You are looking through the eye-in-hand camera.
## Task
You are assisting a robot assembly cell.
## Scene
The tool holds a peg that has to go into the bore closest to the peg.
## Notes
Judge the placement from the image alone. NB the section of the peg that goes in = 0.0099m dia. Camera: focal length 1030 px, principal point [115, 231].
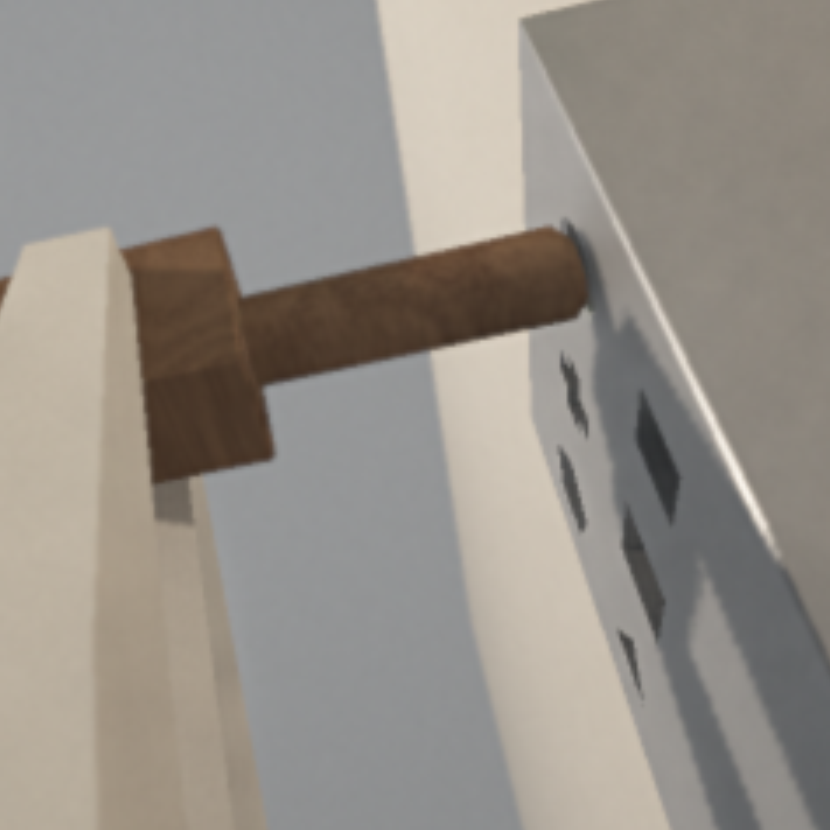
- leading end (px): [573, 269]
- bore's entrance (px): [576, 268]
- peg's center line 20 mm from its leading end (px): [377, 313]
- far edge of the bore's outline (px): [566, 270]
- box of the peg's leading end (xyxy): [560, 234, 587, 305]
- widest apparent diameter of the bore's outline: 96 px
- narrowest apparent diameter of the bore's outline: 20 px
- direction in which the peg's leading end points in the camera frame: [0.96, -0.24, -0.17]
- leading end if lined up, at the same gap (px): [562, 270]
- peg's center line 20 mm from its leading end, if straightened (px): [376, 307]
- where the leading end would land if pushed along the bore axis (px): [587, 267]
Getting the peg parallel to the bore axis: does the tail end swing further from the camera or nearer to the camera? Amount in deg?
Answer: 2° further
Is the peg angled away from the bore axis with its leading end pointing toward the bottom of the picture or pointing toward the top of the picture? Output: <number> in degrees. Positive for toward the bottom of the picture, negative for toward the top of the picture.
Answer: -2
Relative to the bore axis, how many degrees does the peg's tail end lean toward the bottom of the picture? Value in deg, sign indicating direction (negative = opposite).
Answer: 2
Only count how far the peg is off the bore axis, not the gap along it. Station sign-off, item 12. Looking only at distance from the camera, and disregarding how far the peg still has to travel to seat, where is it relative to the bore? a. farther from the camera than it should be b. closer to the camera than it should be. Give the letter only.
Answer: b
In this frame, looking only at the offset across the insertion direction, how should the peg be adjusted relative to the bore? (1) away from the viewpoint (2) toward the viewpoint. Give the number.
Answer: 1
